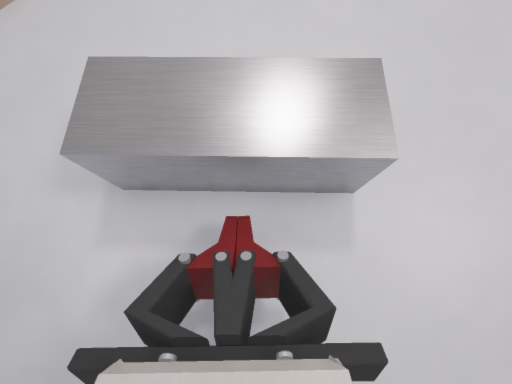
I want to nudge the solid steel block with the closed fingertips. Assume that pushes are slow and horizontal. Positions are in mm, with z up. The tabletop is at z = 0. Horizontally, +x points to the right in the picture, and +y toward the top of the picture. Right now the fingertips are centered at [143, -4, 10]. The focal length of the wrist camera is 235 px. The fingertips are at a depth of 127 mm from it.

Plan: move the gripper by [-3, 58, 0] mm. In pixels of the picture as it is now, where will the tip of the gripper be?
[236, 137]

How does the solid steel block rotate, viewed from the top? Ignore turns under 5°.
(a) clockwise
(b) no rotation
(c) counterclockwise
b

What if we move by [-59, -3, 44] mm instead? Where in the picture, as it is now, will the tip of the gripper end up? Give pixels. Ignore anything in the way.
[65, 224]
